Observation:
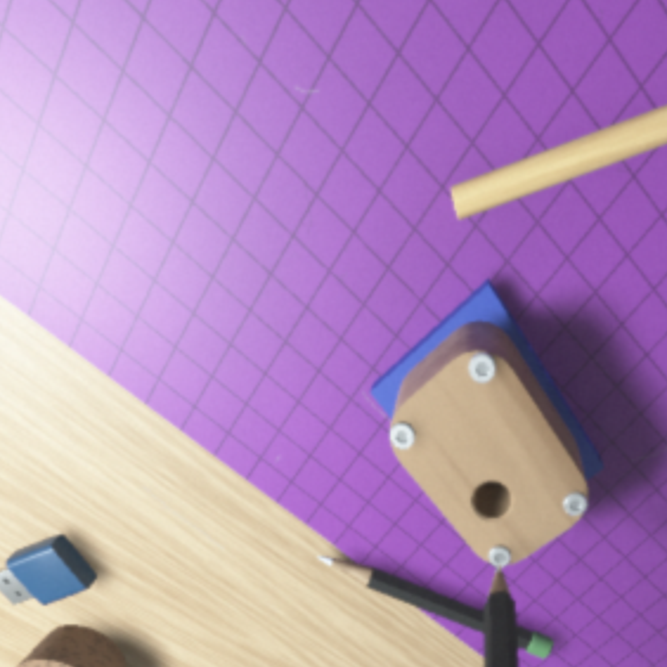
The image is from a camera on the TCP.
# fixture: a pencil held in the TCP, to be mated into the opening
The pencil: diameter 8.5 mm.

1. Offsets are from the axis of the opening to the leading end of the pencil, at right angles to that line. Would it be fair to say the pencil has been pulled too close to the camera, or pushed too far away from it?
pushed

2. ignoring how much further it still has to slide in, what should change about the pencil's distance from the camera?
make it closer

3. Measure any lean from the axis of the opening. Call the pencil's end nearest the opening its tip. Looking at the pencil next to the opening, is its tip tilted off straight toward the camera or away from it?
Its tip is tilted off toward the camera.

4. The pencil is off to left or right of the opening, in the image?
Right
